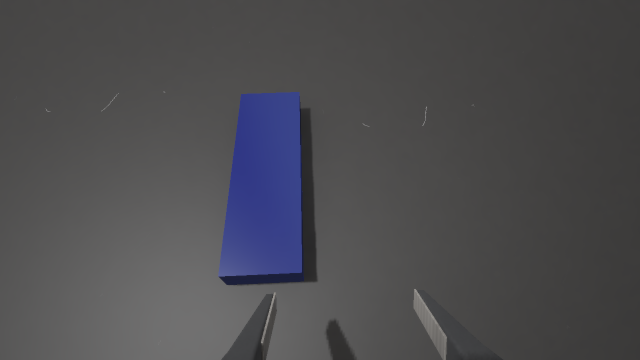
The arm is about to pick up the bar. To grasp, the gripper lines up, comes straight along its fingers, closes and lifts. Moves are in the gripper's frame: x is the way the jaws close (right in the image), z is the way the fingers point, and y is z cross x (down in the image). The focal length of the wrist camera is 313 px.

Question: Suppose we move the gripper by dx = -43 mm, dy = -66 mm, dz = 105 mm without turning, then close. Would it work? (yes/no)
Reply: yes
